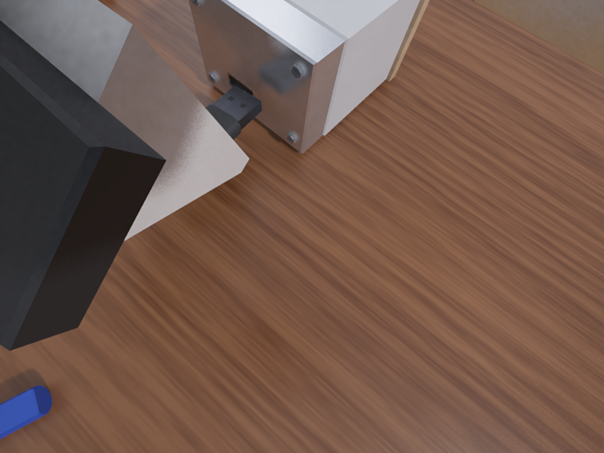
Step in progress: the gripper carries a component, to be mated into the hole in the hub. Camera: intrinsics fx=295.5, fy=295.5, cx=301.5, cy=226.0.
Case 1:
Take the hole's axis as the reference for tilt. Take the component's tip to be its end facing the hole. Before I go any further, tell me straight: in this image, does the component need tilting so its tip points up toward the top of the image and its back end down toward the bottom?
No
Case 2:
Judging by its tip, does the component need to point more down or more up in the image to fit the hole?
down
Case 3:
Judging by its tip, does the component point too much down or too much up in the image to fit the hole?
up
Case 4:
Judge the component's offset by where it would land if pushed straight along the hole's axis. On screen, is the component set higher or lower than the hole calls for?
lower
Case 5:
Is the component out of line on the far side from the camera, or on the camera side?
On the camera side, 10.9 mm.
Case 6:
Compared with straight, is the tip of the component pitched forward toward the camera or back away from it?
The tip is pitched back away from the camera.
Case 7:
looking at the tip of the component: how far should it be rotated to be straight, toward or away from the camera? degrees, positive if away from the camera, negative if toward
-3°
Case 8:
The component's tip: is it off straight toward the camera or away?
Away, by 3°.
